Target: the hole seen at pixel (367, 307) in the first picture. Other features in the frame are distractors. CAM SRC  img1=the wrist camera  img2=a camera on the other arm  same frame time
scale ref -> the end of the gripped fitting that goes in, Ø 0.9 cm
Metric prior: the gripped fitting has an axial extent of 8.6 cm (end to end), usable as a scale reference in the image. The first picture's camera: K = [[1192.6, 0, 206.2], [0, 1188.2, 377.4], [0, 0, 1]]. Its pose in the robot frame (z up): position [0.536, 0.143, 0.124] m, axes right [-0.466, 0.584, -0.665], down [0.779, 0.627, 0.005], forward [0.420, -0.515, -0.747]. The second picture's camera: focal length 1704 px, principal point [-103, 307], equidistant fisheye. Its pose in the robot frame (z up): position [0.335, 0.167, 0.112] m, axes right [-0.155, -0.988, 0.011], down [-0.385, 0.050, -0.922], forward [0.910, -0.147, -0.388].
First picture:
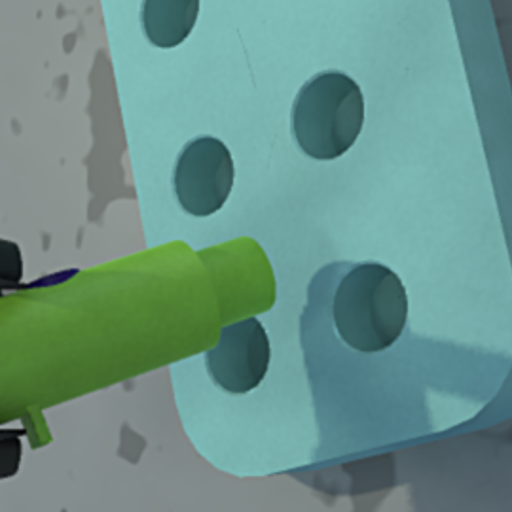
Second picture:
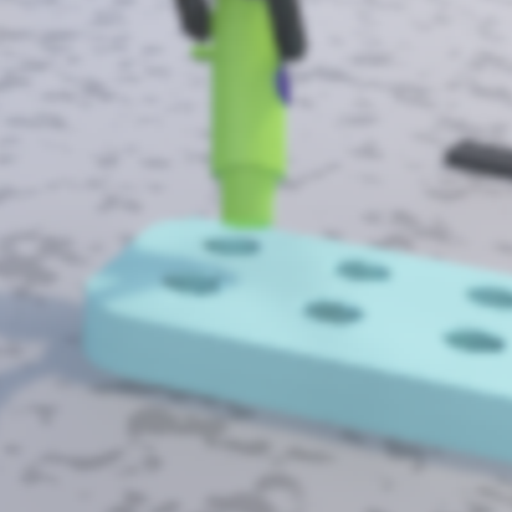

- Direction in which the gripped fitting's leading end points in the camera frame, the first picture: [0.88, -0.33, 0.35]
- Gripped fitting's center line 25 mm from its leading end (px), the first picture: [52, 343]
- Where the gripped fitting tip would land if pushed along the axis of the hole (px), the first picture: [303, 277]
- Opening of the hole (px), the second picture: [193, 283]
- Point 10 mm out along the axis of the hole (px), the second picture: [198, 225]
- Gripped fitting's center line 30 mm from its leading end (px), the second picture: [249, 50]
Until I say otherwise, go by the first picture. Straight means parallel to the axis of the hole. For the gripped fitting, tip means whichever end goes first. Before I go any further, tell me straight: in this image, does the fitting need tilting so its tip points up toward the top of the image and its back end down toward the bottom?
No
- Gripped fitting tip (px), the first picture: [256, 273]
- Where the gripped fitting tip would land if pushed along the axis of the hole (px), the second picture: [243, 274]
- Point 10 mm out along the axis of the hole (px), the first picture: [315, 303]
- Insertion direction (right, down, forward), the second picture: [-0.01, 0.92, 0.39]
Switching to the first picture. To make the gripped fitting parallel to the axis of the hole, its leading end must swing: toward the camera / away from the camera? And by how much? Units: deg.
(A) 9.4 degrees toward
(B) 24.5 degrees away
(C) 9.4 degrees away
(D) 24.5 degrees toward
B
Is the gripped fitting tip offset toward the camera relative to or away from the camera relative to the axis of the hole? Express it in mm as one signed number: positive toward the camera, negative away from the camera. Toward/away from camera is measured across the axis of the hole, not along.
-9
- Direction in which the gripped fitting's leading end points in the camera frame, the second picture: [-0.06, 0.99, -0.16]
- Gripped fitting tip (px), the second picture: [247, 224]
